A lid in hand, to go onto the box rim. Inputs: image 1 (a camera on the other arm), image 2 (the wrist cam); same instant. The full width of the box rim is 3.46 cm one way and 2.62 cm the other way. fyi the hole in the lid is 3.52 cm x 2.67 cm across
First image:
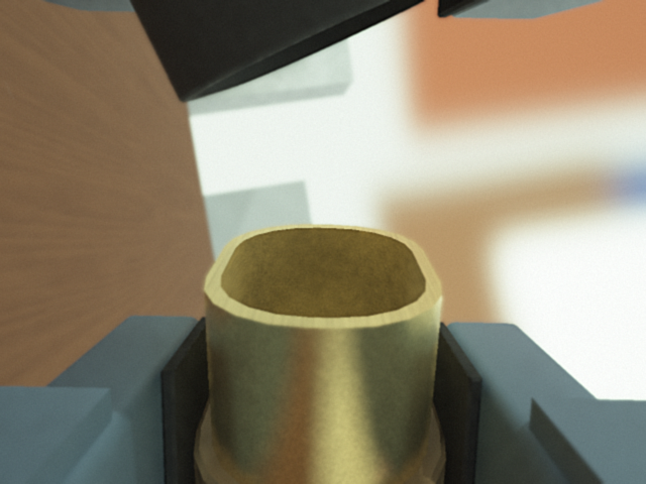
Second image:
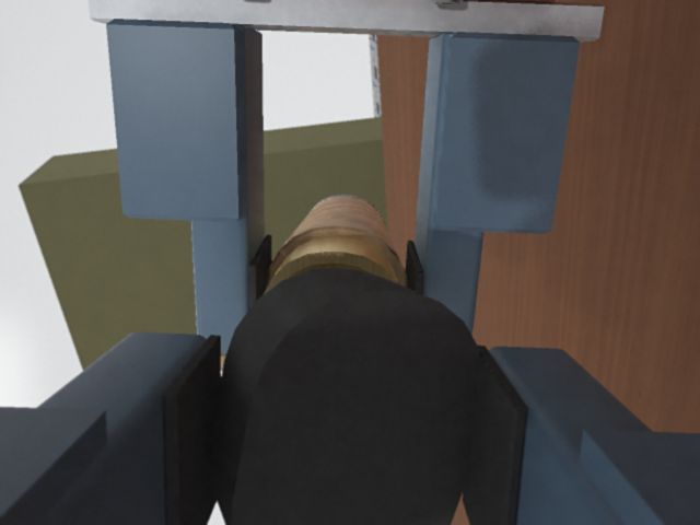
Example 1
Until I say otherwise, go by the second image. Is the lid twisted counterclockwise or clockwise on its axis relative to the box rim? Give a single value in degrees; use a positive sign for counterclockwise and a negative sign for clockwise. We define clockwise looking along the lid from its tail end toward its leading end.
-9.9

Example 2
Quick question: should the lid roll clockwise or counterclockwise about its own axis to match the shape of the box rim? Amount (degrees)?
counterclockwise, 9.9°

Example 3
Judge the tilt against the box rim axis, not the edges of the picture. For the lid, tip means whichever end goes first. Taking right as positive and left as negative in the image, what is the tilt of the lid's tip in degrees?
-24.3°

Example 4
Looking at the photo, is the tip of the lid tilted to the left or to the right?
To the left.

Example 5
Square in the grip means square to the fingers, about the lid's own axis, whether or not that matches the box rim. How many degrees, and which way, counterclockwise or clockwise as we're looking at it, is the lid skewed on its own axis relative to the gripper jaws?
9.9 degrees clockwise

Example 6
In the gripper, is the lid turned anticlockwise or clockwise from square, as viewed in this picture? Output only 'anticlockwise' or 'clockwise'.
clockwise
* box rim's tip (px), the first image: (323, 262)
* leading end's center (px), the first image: (329, 40)
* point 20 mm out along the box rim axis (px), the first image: (327, 91)
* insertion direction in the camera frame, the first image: [-0.02, 0.95, 0.30]
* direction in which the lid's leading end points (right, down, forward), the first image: [0.40, 0.88, 0.28]
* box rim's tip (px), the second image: (332, 346)
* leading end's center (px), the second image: (324, 406)
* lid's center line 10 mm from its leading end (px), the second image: (354, 439)
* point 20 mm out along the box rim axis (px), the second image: (327, 391)
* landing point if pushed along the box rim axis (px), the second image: (331, 346)
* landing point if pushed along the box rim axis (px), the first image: (324, 262)
